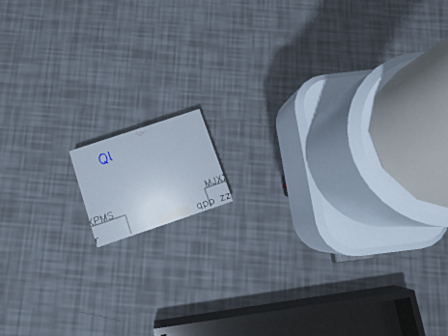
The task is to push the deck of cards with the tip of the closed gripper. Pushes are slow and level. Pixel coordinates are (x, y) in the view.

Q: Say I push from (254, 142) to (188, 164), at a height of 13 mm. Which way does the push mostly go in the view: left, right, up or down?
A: left

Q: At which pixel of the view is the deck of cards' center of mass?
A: (150, 177)

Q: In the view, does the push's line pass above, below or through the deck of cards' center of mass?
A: Through it

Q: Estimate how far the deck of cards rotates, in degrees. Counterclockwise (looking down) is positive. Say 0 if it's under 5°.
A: 0
